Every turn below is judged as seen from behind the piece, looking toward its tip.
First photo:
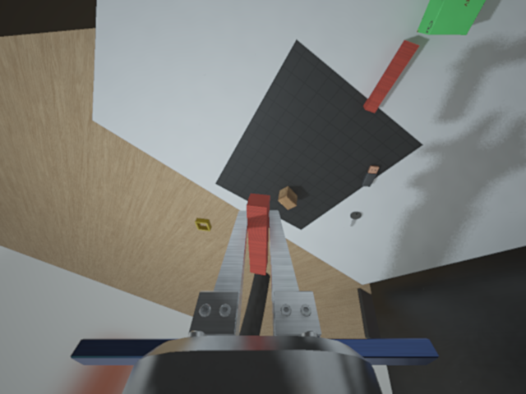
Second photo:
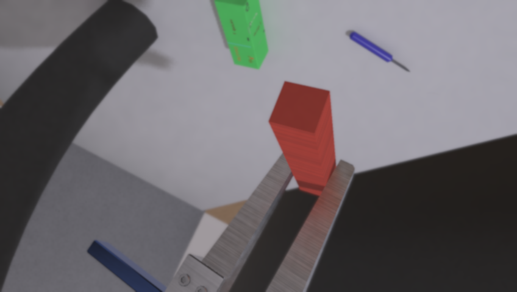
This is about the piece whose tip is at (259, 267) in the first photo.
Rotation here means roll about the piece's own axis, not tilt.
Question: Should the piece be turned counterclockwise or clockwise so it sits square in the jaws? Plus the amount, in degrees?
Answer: 10° counterclockwise
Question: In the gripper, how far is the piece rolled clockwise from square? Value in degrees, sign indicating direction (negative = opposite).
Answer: 10
